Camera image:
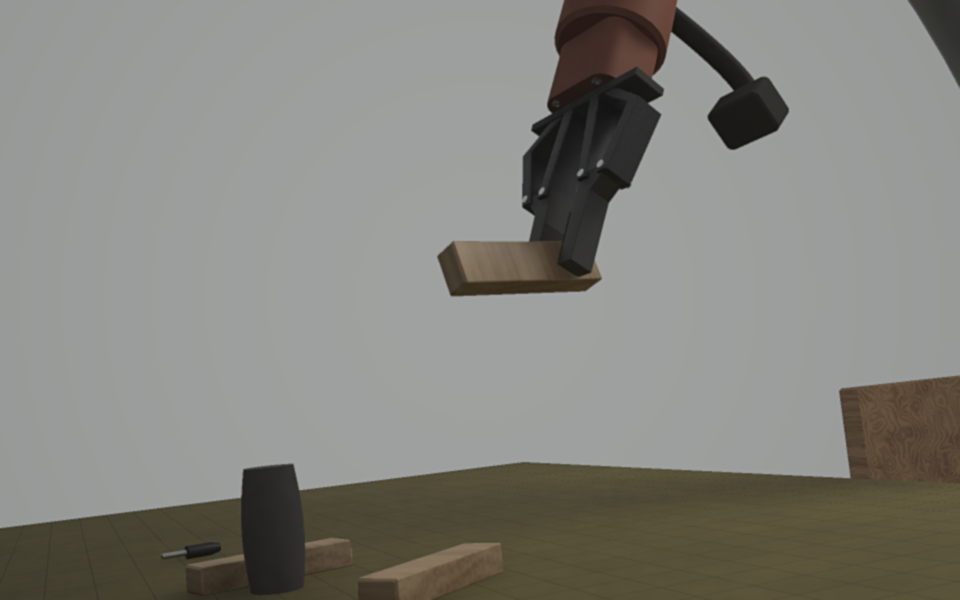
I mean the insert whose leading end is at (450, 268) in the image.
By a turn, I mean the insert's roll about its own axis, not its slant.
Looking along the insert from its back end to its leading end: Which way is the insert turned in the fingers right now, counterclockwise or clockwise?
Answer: clockwise

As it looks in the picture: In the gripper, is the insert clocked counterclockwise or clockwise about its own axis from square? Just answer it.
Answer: counterclockwise

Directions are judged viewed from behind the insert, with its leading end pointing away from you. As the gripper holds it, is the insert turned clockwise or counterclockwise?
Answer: clockwise

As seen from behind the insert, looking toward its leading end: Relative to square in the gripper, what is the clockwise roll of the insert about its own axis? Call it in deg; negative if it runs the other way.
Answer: +13.9
